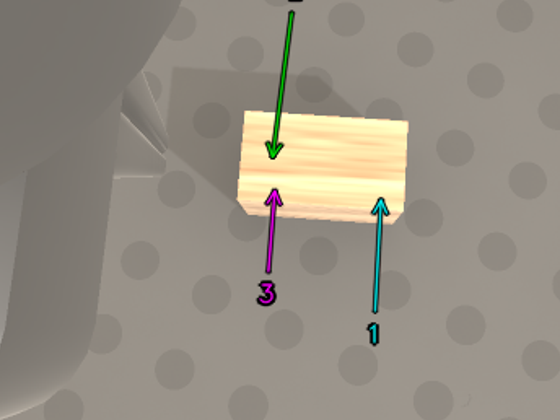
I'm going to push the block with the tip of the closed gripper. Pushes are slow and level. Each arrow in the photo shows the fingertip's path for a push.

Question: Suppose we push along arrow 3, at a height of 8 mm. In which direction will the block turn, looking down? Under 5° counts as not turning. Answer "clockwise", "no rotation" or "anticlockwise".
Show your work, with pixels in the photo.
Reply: The push goes from [268, 271] to [274, 190].
In the photo, it goes mostly up.
The center of mass is at [322, 170].
The push's line passes left of the center of mass.
Pushing up, left of the center of mass, turns it clockwise.
Answer: clockwise
